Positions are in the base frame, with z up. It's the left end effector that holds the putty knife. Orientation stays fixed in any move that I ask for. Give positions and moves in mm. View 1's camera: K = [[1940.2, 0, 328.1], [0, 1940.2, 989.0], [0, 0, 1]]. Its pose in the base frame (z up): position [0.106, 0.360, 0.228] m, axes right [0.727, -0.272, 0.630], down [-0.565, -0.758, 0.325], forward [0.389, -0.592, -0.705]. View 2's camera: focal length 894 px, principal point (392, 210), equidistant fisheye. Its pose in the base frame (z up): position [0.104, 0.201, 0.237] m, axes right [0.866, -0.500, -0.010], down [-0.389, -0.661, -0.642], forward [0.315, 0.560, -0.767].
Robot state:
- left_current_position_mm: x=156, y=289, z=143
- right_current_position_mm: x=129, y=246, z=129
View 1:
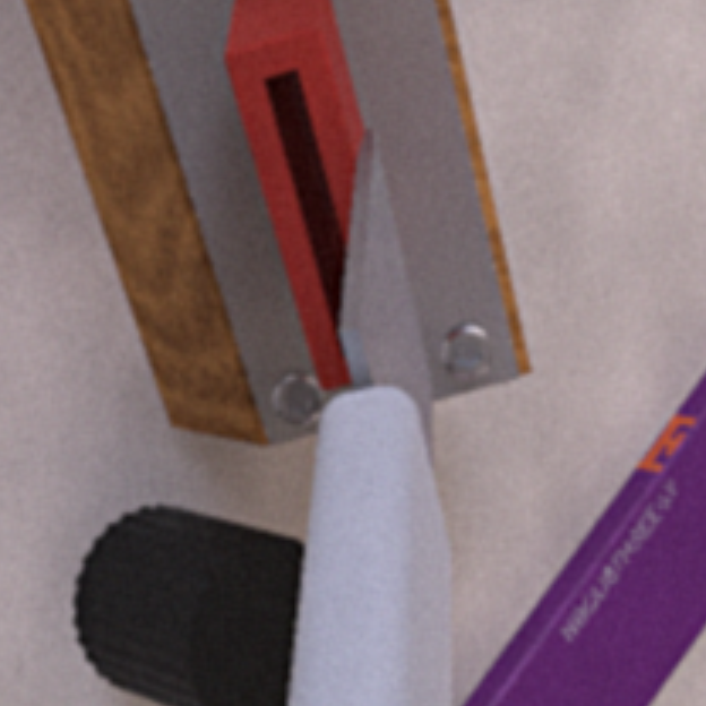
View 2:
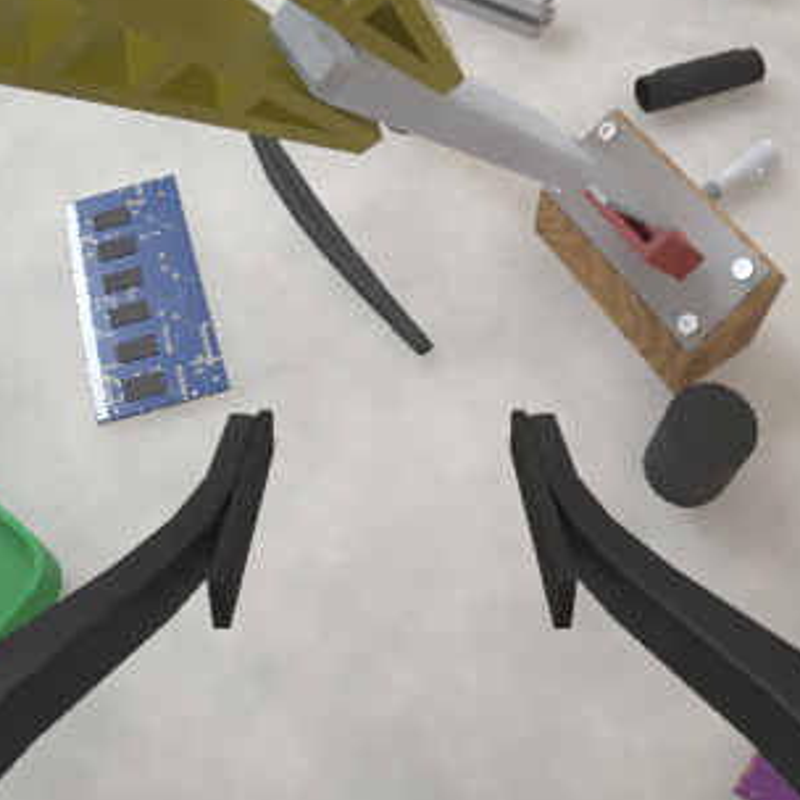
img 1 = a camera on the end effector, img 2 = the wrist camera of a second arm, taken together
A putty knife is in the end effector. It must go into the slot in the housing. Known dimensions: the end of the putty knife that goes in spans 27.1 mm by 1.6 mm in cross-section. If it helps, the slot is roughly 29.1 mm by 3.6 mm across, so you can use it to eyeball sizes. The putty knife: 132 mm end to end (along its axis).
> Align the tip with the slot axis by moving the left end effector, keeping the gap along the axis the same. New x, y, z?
x=151, y=294, z=138
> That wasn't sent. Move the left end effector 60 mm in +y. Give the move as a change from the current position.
x=0, y=60, z=0
